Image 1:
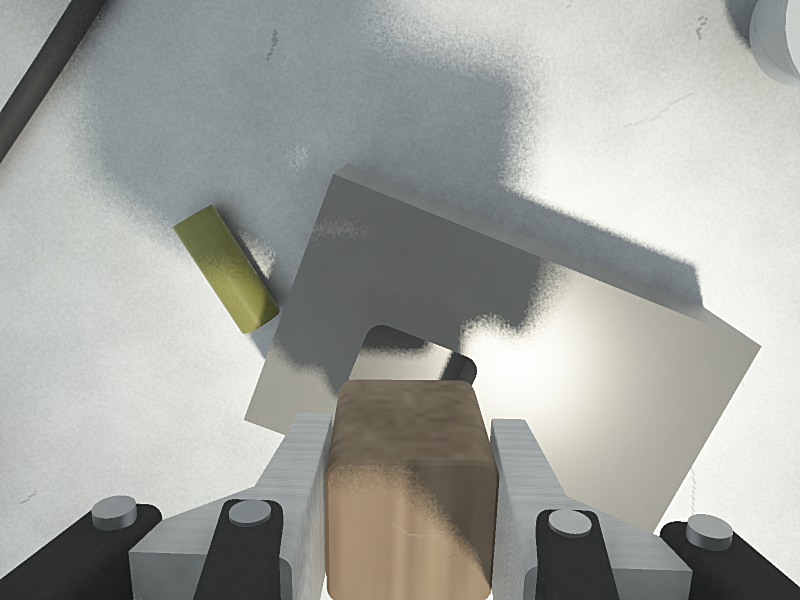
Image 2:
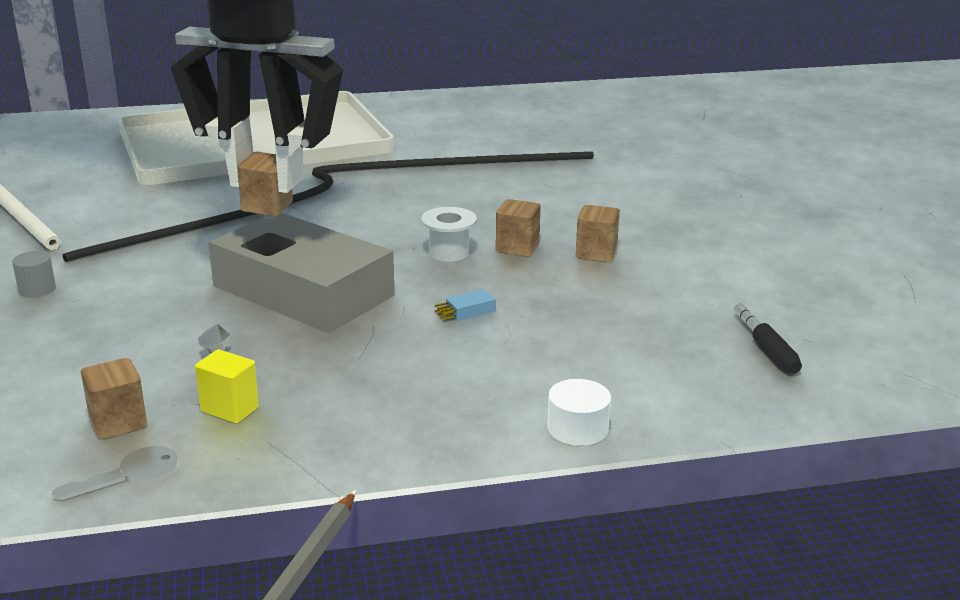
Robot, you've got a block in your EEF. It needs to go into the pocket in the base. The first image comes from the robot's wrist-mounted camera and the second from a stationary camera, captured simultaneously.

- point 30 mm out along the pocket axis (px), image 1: [402, 460]
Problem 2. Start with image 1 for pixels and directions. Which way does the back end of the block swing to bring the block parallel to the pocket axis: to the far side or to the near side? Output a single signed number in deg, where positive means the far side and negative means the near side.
-2
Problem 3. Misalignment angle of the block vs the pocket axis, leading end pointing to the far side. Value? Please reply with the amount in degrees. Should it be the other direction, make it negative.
-2
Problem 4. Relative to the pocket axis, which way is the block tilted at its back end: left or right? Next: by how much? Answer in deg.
right, 3°
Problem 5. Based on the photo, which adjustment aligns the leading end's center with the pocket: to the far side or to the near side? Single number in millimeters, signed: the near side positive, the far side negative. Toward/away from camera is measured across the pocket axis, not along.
-1.2
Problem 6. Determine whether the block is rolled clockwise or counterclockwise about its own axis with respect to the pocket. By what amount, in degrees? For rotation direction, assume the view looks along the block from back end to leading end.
counterclockwise, 21°
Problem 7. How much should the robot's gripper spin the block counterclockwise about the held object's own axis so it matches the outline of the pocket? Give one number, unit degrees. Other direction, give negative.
-21
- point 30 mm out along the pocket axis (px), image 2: [264, 197]
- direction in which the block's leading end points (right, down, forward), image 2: [-0.04, 0.86, 0.50]
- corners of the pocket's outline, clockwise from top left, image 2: [238, 245], [268, 231], [298, 242], [268, 257]
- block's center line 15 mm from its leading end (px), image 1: [408, 486]
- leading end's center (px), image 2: [266, 205]
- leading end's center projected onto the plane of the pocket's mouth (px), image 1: [407, 387]
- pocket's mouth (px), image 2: [268, 244]
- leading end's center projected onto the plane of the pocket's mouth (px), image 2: [270, 243]
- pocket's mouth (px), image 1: [405, 392]
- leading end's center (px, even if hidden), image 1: [405, 440]
